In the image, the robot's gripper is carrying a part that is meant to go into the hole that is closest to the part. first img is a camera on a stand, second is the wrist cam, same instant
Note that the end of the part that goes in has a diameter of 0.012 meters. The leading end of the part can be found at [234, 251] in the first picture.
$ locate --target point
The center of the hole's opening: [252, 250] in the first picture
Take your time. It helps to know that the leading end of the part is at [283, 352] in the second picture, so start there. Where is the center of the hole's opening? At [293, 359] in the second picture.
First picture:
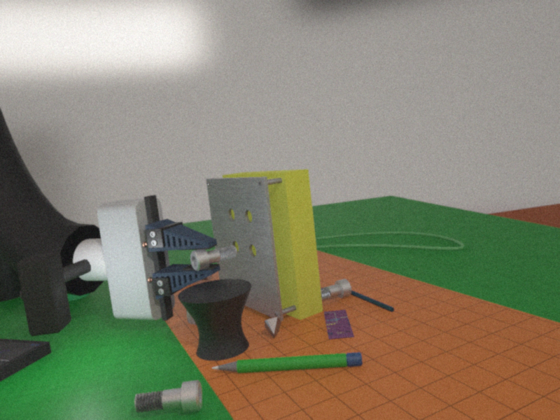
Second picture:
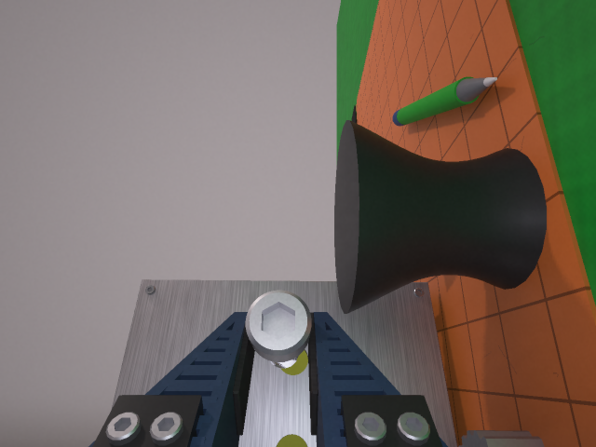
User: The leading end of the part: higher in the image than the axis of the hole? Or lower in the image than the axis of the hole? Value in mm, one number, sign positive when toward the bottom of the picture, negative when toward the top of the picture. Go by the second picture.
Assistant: 1.2

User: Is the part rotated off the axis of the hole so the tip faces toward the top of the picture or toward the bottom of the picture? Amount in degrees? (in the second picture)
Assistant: 0°

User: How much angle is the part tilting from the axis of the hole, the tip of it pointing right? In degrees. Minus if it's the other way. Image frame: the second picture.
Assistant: 0

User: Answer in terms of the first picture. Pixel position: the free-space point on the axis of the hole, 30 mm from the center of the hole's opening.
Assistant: [225, 257]

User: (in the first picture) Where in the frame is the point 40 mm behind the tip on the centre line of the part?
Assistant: [195, 260]

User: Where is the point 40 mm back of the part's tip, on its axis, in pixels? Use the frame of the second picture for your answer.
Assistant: [278, 321]

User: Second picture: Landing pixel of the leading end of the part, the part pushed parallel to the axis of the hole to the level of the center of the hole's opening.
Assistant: [284, 362]

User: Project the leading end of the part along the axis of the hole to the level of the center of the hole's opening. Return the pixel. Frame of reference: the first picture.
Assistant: [251, 247]
